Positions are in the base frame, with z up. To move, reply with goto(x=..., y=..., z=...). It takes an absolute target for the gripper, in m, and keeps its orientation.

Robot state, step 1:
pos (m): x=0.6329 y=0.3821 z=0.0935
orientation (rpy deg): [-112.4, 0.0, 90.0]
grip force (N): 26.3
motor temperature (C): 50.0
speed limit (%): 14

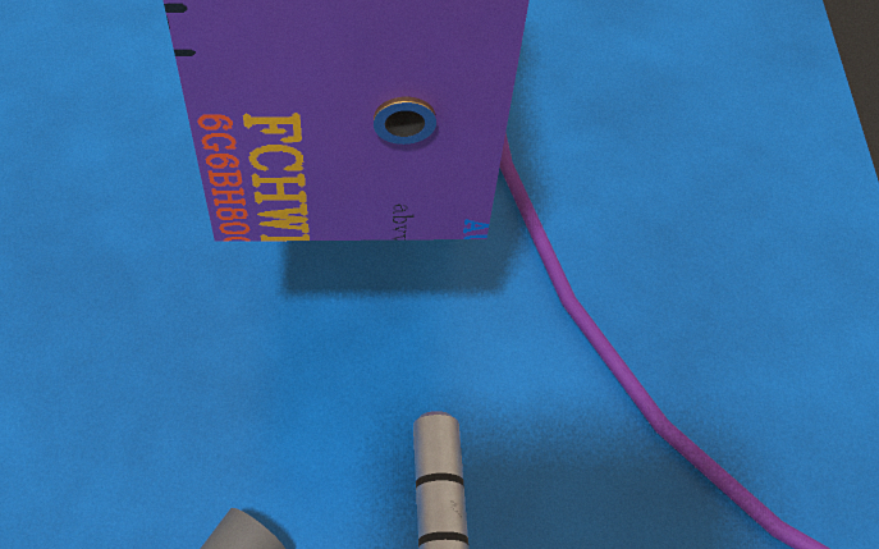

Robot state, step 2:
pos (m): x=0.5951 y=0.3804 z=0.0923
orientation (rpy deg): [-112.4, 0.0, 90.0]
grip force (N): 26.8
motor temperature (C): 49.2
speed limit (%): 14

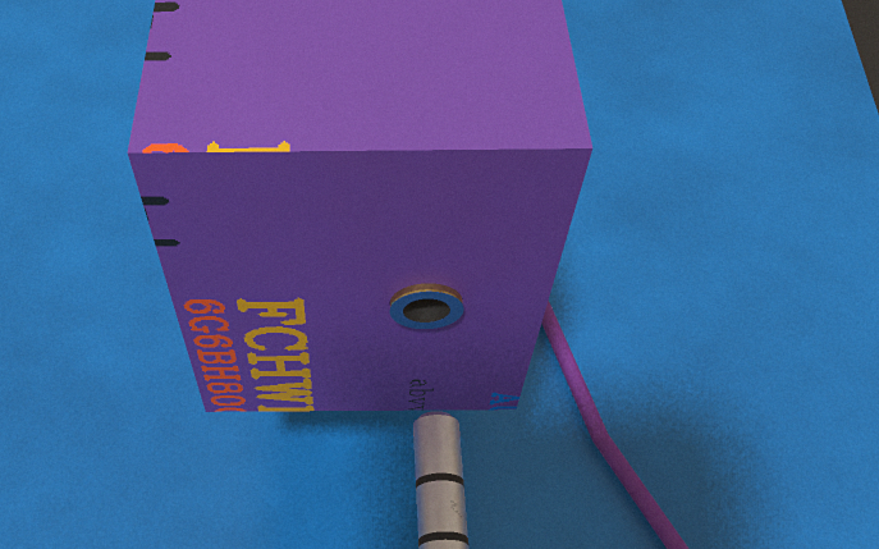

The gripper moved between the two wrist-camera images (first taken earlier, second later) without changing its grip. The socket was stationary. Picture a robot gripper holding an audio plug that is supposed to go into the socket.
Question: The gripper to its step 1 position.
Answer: goto(x=0.6329, y=0.3821, z=0.0935)

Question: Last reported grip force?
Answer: 26.8 N
